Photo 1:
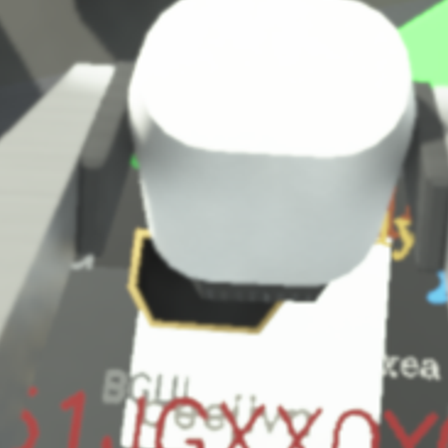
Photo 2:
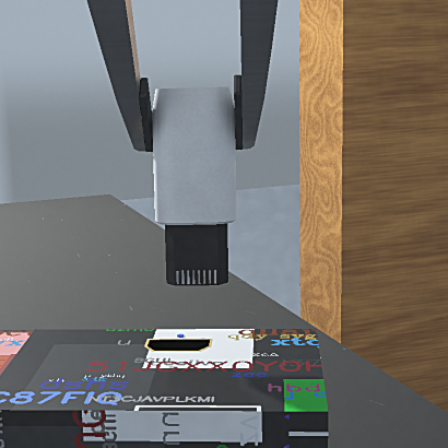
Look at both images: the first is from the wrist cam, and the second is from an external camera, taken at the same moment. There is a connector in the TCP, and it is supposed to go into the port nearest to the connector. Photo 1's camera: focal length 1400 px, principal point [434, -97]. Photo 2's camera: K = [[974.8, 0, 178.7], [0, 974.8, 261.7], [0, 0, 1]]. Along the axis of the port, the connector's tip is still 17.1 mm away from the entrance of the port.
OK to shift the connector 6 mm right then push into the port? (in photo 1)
No. That move goes the wrong way. Tilt the connector's back end 5° down in the image, pivoting on its lower end. Move the connector 6 mm left. Then slide it straight in.
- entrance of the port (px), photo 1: [210, 282]
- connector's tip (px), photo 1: [262, 257]
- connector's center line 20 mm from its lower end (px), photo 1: [266, 198]
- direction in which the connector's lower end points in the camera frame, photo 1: [-0.13, 0.48, 0.87]
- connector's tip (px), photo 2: [197, 282]
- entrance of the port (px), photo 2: [178, 345]
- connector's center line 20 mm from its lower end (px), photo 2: [195, 206]
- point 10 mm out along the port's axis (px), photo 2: [176, 309]
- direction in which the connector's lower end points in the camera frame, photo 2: [0.03, 0.99, 0.16]
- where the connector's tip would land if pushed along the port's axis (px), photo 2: [199, 344]
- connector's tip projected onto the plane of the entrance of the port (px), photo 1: [260, 284]
